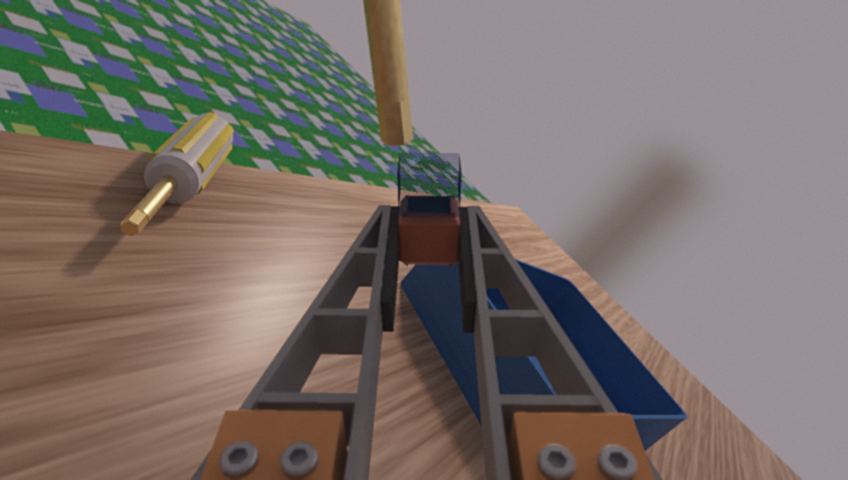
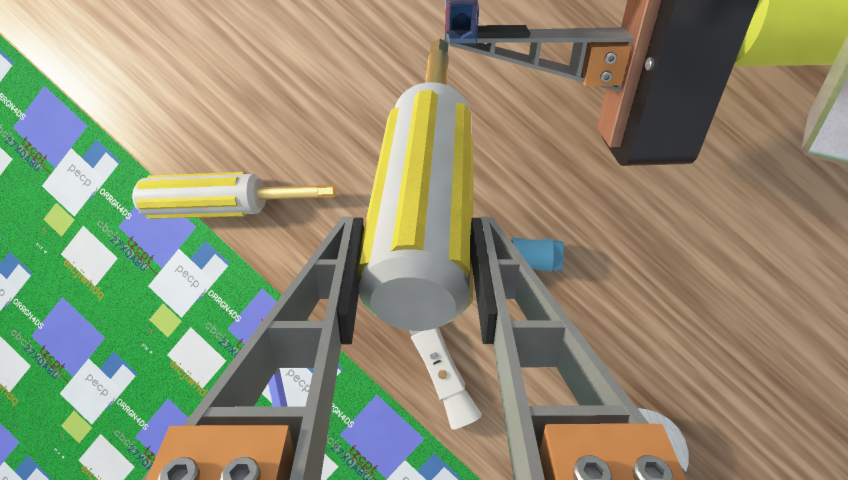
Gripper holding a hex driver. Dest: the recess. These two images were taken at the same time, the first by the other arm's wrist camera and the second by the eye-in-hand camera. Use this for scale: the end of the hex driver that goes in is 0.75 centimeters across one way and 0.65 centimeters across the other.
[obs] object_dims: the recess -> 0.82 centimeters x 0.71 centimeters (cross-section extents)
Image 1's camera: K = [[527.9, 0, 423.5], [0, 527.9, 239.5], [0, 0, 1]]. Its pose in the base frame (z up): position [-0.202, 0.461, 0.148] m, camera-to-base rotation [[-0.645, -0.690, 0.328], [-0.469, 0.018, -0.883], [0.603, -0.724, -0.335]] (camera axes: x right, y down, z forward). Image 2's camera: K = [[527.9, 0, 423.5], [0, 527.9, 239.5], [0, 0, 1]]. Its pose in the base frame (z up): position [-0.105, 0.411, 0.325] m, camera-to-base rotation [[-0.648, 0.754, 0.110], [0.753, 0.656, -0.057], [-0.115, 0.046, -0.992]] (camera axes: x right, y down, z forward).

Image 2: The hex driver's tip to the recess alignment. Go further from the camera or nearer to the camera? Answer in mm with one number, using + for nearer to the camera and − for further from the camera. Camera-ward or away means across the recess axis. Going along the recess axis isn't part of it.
6.9
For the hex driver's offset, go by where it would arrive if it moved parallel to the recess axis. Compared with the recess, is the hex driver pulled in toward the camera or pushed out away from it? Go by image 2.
Pushed out
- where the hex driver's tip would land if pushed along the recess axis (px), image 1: (397, 149)
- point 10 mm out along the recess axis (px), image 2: (462, 35)
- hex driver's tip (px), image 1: (397, 141)
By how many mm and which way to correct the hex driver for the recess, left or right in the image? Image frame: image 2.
8.5 mm right
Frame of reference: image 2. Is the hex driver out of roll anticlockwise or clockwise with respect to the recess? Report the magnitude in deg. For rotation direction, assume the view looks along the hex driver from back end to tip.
0.0°
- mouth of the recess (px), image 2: (461, 25)
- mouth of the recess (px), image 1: (429, 163)
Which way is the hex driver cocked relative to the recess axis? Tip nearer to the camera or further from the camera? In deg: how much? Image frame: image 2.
4.7° nearer
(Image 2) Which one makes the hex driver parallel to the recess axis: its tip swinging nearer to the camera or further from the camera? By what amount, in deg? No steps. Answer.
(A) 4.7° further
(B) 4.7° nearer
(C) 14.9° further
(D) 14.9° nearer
A
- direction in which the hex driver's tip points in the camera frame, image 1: [0.08, 0.87, 0.48]
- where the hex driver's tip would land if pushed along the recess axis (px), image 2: (439, 45)
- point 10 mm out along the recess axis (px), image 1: (429, 119)
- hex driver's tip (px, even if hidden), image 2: (439, 47)
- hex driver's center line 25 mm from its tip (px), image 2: (436, 79)
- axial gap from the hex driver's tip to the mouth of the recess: 1.9 mm
